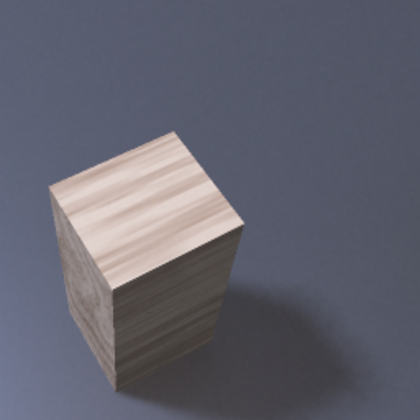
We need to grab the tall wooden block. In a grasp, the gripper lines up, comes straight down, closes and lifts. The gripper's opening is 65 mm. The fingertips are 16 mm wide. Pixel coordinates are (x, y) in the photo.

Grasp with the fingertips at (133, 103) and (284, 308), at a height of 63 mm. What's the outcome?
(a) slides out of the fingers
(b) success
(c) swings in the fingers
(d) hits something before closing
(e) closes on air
b
